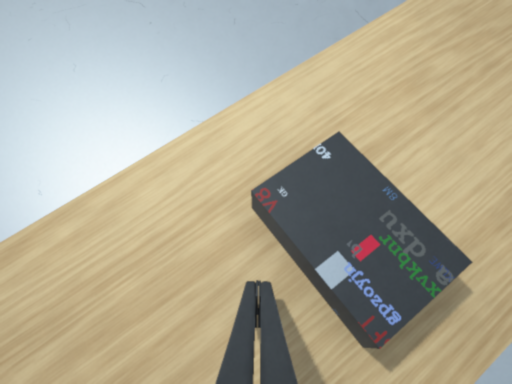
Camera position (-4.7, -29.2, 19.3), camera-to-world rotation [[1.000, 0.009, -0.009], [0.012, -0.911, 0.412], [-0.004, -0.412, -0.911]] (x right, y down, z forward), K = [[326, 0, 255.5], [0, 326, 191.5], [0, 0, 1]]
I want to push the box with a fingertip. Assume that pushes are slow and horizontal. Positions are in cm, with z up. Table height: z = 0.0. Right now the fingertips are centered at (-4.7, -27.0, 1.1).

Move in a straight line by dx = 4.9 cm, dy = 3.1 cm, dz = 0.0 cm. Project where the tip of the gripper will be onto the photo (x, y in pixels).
(344, 239)

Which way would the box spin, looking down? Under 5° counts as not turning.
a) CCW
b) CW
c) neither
c
